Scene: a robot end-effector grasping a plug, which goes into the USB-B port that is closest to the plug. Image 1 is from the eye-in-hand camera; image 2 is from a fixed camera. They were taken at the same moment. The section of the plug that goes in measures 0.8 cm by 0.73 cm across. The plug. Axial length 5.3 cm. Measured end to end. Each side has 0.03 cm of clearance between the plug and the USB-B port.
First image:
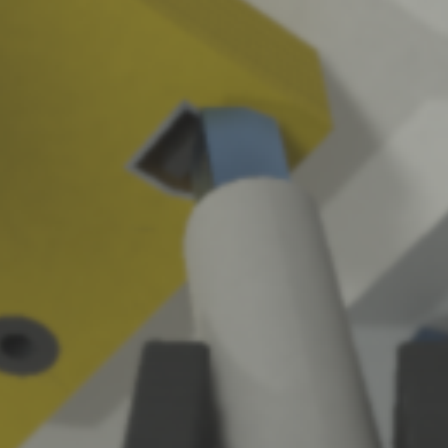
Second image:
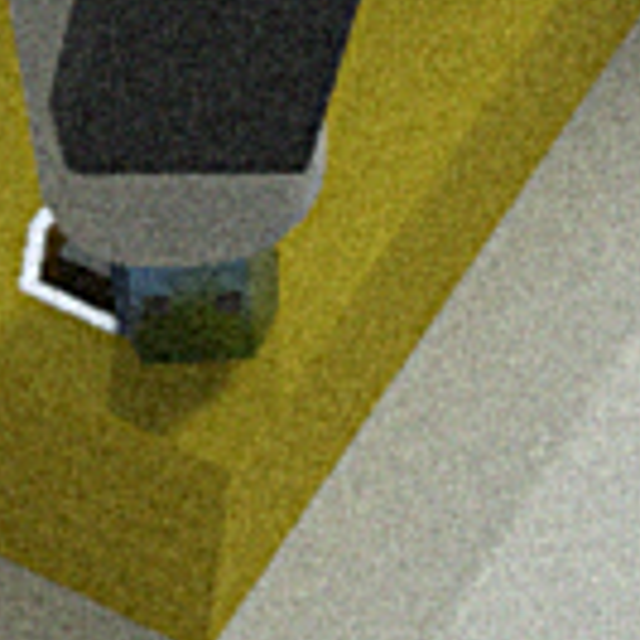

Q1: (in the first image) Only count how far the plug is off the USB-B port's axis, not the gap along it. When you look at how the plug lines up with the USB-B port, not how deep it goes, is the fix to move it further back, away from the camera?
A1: Yes
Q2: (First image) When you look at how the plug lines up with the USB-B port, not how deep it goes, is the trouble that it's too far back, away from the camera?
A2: No
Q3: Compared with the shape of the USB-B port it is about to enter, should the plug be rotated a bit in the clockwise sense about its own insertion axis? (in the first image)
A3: Yes
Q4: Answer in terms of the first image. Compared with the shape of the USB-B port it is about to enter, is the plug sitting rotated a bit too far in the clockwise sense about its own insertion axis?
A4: No
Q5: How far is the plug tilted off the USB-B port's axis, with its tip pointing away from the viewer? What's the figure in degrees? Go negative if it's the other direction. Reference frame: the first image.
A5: -9
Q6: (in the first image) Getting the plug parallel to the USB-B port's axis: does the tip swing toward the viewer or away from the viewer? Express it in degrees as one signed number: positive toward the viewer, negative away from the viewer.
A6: -9
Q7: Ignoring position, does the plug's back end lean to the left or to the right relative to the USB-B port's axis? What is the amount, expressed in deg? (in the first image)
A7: right, 5°
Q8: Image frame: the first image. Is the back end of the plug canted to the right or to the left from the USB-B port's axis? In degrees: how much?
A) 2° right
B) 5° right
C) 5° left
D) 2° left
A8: B
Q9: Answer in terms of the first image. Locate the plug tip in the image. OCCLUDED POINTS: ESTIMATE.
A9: (232, 137)
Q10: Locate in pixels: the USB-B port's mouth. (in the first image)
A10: (191, 157)
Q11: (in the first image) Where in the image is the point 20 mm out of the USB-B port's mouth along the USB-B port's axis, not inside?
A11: (193, 292)
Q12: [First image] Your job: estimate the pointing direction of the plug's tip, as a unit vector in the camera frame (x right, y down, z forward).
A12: [-0.18, -0.54, 0.82]
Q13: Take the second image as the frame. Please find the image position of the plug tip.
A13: (198, 301)
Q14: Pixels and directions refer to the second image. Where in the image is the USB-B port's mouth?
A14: (126, 255)
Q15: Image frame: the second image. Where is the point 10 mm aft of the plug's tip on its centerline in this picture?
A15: (184, 190)
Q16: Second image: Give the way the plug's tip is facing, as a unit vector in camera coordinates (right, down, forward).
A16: [0.13, 0.48, 0.87]
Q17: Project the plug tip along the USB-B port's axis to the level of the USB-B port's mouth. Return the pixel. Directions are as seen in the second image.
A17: (196, 313)
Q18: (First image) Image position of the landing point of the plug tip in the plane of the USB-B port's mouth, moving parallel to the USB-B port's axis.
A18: (232, 131)
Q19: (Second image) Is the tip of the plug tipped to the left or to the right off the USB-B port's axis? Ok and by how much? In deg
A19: right, 7°
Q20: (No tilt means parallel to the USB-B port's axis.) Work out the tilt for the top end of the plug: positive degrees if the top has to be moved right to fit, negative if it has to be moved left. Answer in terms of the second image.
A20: +7°
